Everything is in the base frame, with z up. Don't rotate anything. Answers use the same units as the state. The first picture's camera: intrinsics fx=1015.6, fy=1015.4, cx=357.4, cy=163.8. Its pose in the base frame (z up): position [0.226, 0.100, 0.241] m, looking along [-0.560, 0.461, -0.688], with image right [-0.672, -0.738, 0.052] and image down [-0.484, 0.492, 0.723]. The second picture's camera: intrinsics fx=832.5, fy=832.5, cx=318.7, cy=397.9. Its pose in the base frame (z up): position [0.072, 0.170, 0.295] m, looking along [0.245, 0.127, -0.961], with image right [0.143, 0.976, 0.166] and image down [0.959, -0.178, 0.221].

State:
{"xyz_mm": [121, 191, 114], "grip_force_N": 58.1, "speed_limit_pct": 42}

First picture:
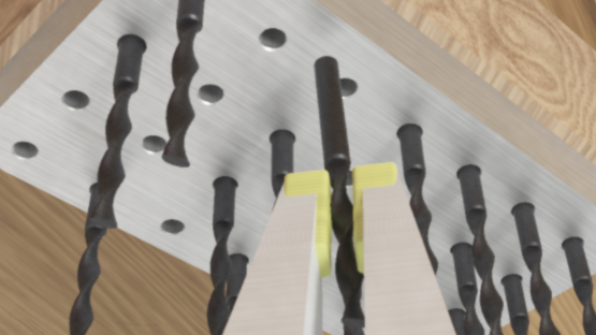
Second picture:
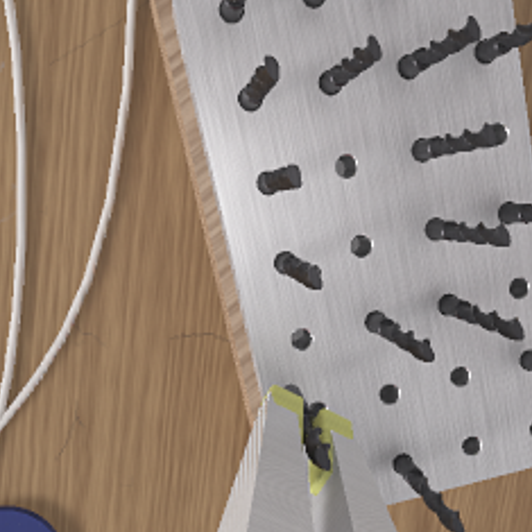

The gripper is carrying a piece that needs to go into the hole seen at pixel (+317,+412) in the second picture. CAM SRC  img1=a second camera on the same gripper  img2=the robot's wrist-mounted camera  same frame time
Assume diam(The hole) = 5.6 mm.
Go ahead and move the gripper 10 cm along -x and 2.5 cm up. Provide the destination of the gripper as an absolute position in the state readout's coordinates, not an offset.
[21, 191, 139]
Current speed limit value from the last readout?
42%
